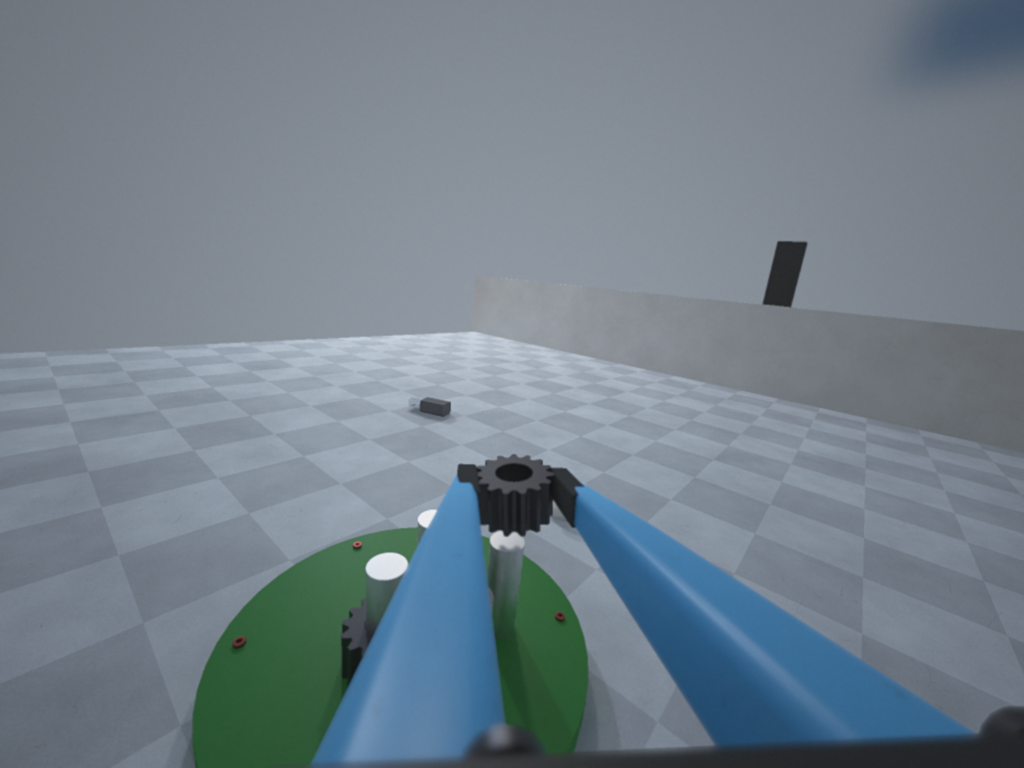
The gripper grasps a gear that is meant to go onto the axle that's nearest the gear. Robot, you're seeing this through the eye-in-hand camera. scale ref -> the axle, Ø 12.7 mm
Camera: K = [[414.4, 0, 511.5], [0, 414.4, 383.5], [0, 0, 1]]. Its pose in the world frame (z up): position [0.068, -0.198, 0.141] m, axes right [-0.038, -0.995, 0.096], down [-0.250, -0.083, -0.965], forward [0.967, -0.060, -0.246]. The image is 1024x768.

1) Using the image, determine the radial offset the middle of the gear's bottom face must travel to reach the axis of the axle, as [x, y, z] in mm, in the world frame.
[-0.5, 1.4, 0.0]
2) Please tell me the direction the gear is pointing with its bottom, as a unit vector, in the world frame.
[0.05, -0.10, -0.99]
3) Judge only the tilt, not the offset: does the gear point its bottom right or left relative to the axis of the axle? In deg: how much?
right, 6°
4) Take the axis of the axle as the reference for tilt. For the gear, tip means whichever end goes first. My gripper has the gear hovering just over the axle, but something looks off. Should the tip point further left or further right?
Further left.
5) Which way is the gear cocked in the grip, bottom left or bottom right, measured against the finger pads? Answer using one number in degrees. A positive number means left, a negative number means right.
-6
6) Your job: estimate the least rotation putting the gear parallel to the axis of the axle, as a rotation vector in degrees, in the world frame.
[6, 3, 0]
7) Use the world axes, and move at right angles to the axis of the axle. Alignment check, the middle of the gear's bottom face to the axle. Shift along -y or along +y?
+y
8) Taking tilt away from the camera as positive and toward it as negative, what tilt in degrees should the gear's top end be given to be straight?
+3°
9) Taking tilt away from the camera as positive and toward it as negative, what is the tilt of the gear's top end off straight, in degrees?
-3°
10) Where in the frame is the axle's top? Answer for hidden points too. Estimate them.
[507, 541]
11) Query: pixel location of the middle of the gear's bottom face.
[514, 512]
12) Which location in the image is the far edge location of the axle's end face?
[508, 530]
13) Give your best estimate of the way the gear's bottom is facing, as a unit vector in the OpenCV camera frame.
[0.01, 0.96, 0.30]
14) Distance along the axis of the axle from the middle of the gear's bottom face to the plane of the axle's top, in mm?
11.5 mm
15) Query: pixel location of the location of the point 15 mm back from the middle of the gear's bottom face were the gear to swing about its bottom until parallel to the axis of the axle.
[518, 474]
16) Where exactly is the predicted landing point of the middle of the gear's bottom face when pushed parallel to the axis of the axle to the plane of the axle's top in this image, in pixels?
[511, 540]
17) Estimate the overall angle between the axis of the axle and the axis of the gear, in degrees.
7°
